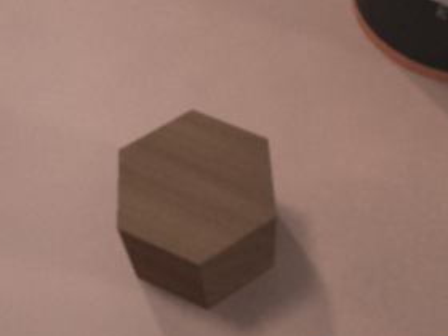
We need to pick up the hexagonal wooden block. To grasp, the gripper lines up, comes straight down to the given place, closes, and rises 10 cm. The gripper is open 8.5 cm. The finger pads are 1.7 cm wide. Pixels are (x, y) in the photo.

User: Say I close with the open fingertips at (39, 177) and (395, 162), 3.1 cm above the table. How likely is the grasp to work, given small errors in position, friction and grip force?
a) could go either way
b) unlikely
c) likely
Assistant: a
